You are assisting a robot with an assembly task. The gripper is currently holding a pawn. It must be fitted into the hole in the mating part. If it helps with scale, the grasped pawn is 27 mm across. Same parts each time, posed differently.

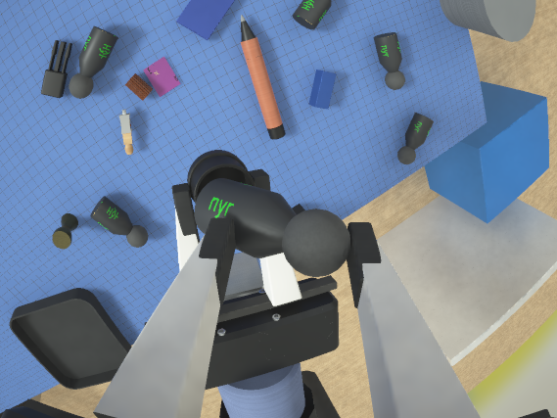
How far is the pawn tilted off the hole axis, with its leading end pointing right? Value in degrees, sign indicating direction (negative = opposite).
-28.0
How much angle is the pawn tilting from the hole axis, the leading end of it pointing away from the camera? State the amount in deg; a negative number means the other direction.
-11.1
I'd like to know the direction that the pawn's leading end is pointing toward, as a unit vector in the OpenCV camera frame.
[-0.80, -0.19, 0.57]

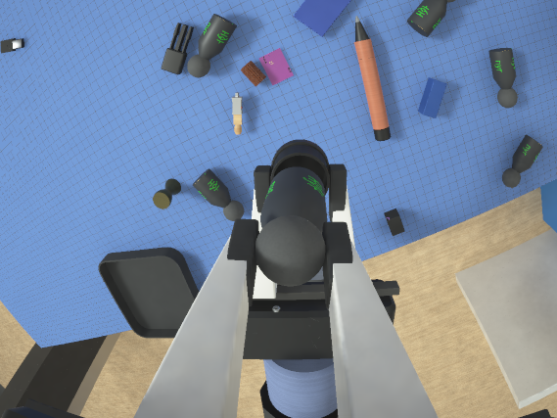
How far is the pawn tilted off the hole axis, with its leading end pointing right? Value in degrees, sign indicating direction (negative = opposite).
1.8
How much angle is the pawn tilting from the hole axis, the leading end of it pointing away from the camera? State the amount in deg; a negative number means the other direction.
-1.0
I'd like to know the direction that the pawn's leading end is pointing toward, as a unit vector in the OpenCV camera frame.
[0.01, -0.34, 0.94]

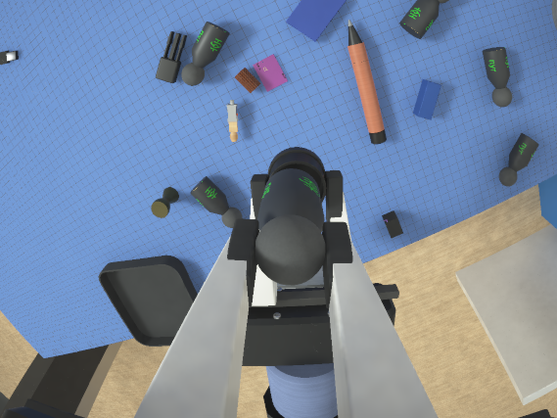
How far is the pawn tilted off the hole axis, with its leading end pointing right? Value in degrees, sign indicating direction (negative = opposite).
0.0
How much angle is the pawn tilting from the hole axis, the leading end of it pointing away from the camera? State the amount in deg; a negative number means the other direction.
0.0
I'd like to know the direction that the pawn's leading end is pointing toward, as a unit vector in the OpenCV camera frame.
[-0.04, -0.32, 0.95]

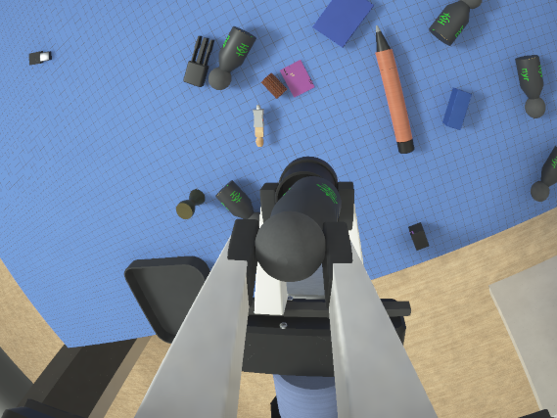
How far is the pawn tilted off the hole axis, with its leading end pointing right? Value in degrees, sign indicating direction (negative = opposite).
5.2
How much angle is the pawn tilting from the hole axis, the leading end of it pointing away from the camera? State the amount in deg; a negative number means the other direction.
3.6
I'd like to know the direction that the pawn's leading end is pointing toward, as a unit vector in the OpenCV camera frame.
[0.15, -0.22, 0.96]

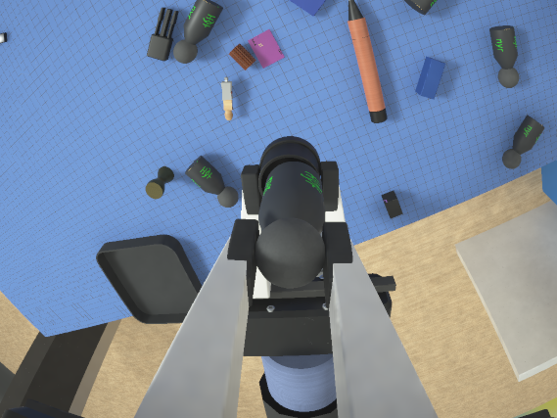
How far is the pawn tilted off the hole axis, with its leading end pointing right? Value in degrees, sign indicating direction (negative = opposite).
0.9
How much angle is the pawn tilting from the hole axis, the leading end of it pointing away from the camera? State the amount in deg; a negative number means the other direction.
0.0
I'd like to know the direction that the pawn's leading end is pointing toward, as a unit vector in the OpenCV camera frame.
[-0.02, -0.41, 0.91]

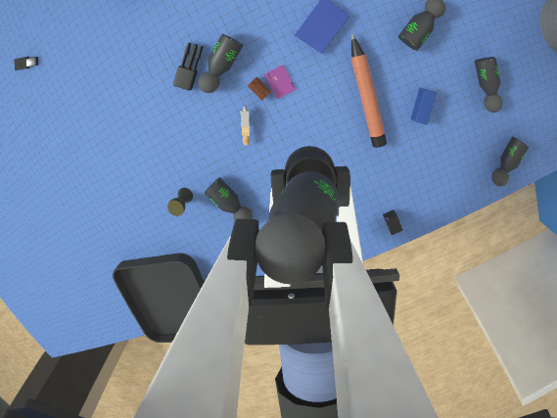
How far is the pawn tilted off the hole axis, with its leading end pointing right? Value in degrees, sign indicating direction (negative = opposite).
9.8
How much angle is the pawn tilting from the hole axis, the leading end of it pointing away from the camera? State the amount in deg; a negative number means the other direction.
1.9
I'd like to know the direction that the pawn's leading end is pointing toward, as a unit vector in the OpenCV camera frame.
[0.13, -0.28, 0.95]

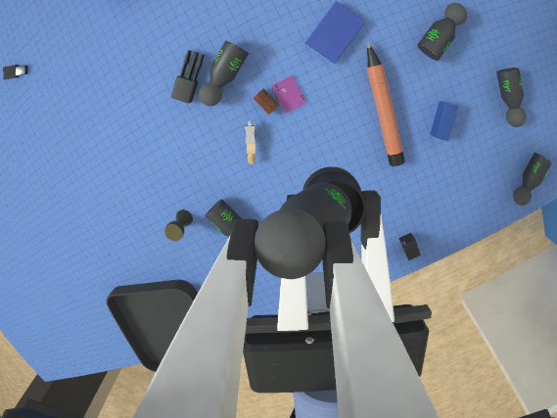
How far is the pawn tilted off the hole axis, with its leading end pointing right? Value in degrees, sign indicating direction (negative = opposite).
14.7
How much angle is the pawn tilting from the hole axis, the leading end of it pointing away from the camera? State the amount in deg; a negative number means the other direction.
10.6
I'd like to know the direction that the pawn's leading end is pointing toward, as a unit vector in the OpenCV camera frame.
[0.25, -0.15, 0.96]

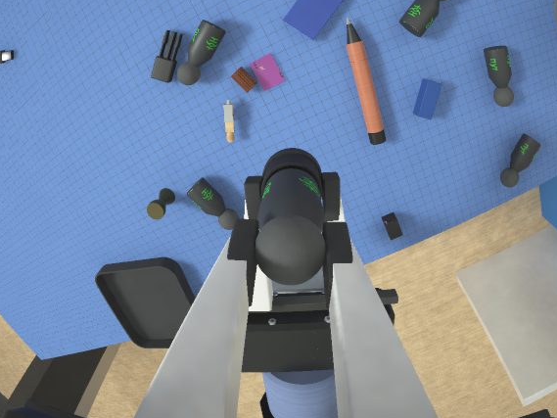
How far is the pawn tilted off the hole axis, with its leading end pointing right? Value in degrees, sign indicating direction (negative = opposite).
0.0
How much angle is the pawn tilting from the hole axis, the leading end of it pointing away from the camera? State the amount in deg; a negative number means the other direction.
0.0
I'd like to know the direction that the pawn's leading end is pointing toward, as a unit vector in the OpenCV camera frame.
[-0.04, -0.32, 0.95]
